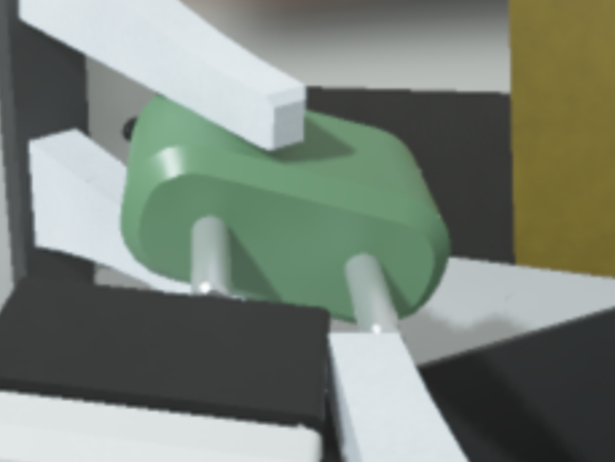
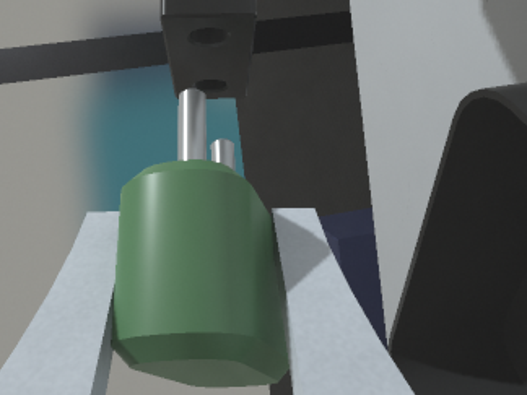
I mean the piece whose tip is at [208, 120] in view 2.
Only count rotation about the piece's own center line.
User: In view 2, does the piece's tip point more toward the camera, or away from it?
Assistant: Away

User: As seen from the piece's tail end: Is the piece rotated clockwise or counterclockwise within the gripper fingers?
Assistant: Counterclockwise

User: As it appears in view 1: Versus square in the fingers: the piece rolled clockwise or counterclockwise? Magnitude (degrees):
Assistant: Clockwise, 15°
